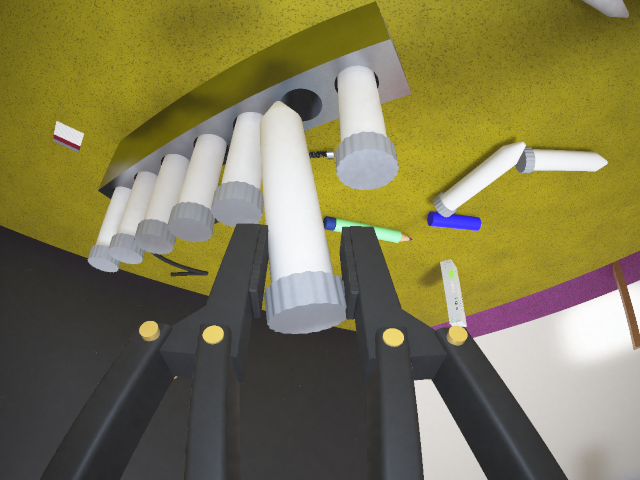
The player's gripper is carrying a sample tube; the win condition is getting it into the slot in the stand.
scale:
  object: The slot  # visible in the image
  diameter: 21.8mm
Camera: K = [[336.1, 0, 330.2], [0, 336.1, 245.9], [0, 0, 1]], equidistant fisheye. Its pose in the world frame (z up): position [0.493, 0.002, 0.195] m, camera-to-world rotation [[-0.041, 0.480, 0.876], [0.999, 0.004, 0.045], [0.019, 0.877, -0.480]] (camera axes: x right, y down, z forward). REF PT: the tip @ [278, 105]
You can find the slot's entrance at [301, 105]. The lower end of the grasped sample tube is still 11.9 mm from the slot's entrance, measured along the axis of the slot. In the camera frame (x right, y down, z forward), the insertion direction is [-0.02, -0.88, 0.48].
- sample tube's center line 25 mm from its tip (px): [282, 136]
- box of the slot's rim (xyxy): [280, 88, 322, 121]
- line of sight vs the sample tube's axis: 33°
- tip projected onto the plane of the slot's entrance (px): [280, 91]
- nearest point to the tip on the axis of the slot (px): [300, 120]
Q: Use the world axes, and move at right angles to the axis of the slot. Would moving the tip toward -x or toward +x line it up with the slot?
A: +x
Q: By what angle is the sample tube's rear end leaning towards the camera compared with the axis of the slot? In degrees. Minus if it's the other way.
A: 5
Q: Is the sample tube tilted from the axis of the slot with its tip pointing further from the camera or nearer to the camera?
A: further
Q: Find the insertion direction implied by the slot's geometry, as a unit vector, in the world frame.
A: [0.00, 0.00, -1.00]
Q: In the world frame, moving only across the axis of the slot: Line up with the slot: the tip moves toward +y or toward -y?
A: +y
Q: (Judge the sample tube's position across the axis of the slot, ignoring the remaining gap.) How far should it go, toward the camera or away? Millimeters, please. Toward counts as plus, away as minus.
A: -8.2 mm
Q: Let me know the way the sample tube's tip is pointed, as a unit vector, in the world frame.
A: [0.07, -0.16, -0.99]
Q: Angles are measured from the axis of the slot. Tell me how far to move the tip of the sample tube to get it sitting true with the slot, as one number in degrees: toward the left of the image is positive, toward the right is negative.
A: -8°
